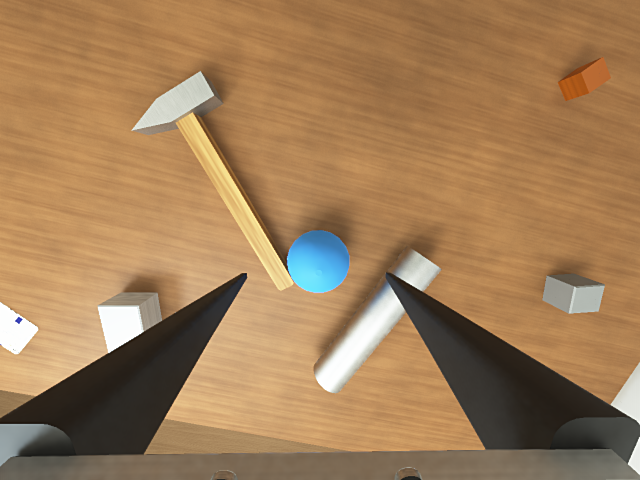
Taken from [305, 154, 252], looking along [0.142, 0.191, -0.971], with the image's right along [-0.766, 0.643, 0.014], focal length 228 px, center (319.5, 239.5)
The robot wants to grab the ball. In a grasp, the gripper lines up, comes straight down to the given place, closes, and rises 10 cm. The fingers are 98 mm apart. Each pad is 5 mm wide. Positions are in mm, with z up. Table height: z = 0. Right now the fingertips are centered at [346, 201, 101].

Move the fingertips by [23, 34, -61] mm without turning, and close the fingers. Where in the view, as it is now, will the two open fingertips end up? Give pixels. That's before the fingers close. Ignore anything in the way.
[272, 290] and [369, 289]

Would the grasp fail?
Yes
